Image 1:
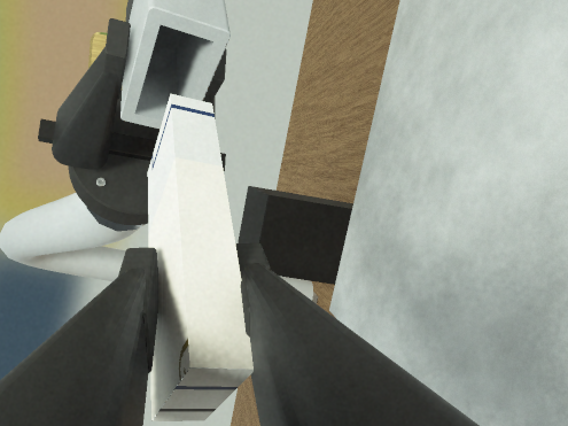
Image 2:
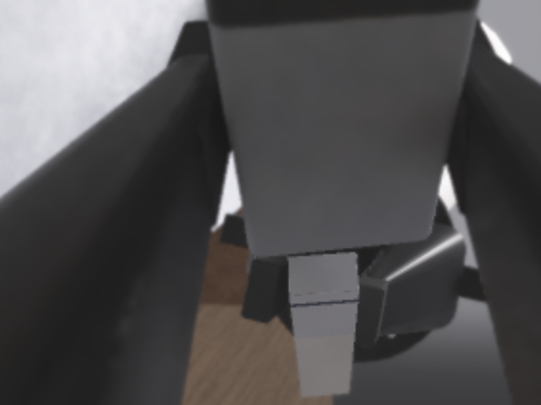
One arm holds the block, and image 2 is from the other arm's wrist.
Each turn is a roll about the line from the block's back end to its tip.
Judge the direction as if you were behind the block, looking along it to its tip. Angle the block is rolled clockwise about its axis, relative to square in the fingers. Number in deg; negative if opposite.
18
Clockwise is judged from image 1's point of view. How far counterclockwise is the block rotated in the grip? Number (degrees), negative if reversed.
-18
